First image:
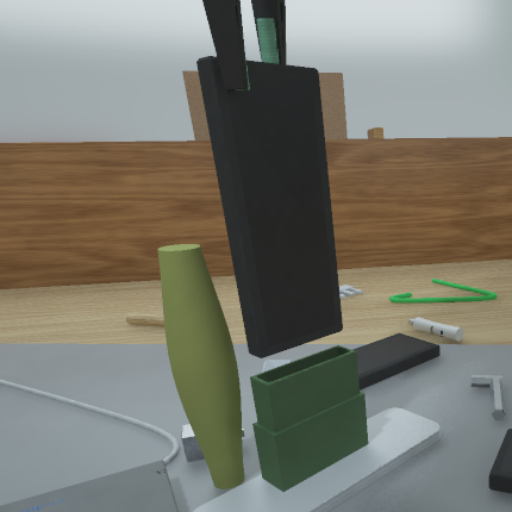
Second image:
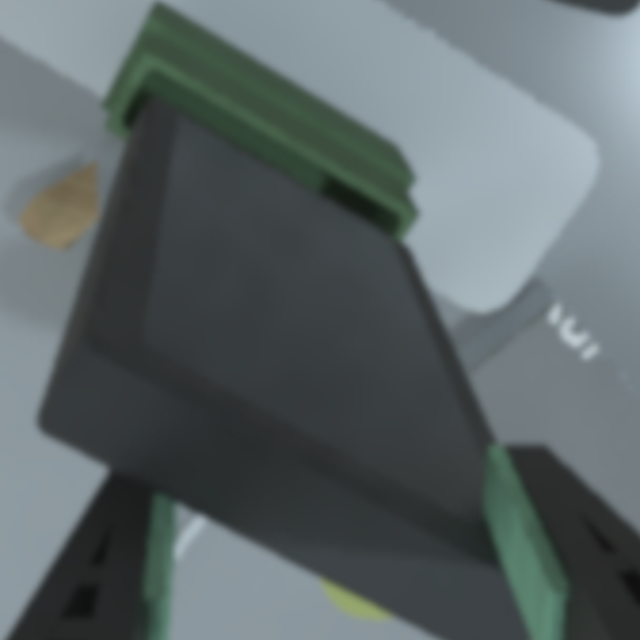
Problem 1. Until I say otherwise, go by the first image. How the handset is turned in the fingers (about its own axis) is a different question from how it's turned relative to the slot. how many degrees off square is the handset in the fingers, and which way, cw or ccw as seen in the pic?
32° cw
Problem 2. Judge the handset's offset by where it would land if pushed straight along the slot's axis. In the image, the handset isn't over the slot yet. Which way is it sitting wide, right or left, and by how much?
Left, 2.3 mm
